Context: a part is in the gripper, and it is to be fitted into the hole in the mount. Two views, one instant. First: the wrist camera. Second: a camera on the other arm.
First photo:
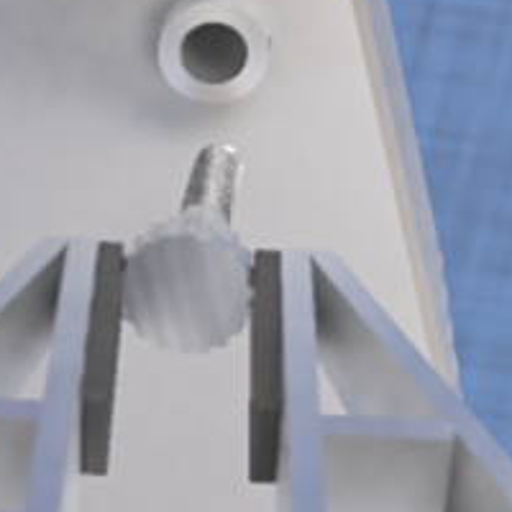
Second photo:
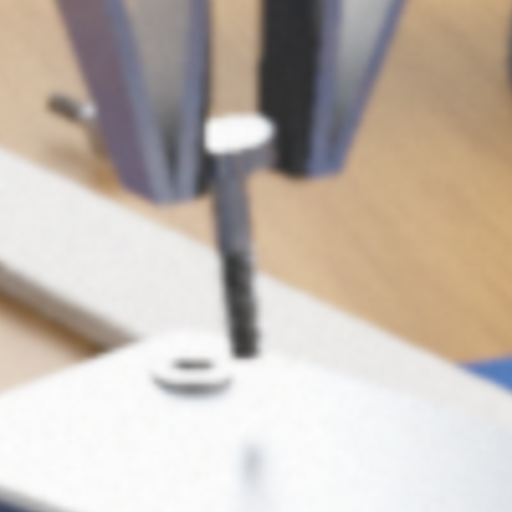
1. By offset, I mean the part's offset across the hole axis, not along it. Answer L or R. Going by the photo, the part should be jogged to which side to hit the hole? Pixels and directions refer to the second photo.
L
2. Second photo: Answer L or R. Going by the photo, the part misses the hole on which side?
R
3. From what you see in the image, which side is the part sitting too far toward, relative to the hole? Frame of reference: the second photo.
The right
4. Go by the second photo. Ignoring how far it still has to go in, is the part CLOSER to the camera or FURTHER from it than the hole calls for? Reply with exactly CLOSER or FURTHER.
CLOSER
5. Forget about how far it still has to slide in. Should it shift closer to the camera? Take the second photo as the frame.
No
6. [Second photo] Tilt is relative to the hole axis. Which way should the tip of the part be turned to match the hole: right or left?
Left
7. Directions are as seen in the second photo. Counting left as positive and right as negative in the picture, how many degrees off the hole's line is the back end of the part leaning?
7°
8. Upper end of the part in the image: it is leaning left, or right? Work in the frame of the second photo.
left
